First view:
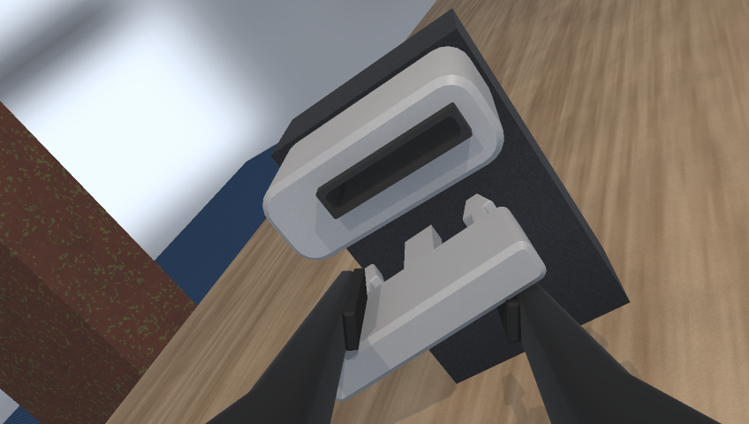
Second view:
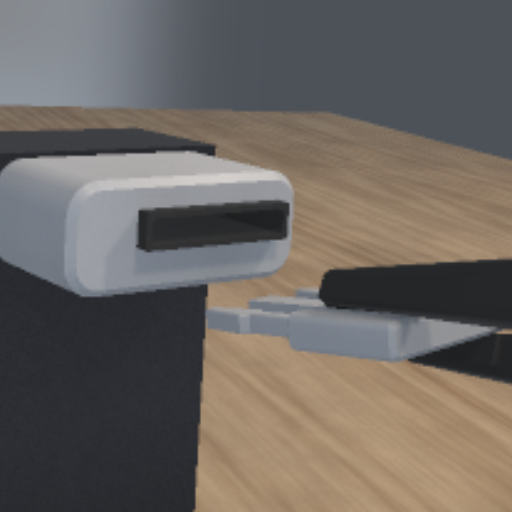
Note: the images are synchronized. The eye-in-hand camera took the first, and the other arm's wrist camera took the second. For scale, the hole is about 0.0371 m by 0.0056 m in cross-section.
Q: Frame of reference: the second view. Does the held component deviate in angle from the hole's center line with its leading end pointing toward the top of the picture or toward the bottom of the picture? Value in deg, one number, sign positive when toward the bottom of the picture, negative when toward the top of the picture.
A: +12
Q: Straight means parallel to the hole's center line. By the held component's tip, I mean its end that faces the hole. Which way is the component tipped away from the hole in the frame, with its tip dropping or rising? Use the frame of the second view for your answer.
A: dropping
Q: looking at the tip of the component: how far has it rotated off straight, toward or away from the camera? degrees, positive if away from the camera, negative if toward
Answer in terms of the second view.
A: -4°
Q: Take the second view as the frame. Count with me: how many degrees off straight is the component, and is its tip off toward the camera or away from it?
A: 4 degrees, toward the camera.
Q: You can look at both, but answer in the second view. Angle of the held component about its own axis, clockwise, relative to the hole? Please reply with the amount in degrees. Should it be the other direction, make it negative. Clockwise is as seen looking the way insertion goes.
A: -1
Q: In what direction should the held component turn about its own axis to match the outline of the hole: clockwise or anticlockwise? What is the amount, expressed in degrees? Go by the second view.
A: Clockwise, 1°
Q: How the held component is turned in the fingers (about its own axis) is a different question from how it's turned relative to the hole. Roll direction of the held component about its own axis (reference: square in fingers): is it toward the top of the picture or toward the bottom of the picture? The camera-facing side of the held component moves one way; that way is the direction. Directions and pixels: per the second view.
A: Down
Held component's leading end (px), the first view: (423, 239)
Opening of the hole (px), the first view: (391, 165)
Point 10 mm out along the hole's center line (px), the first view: (389, 183)
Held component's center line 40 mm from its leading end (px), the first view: (427, 310)
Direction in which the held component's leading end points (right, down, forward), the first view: [0.06, -0.24, 0.97]
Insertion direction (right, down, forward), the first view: [0.08, -0.45, 0.89]
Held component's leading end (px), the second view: (258, 307)
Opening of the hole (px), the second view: (220, 226)
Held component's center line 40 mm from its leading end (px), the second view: (426, 323)
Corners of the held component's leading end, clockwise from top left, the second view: (205, 309), (305, 287), (306, 306), (206, 329)
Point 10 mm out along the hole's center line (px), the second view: (251, 235)
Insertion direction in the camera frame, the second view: [-0.51, -0.08, 0.85]
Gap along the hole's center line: 13.9 mm
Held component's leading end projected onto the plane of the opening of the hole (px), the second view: (215, 291)
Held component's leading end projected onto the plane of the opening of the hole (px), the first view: (423, 212)
